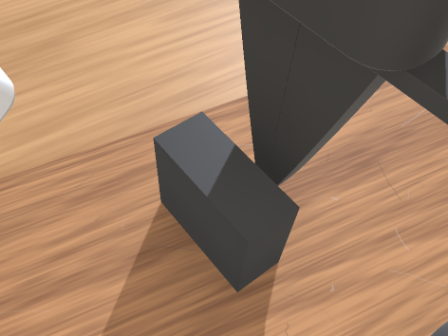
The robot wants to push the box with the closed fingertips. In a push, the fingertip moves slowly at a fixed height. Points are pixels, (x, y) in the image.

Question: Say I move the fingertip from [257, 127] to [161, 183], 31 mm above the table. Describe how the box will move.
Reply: It slides, and turns counterclockwise by about 50° (seen from above).

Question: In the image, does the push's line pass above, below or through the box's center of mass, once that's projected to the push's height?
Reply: Above it

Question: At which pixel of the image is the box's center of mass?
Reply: [220, 204]

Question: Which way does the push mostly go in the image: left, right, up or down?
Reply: left
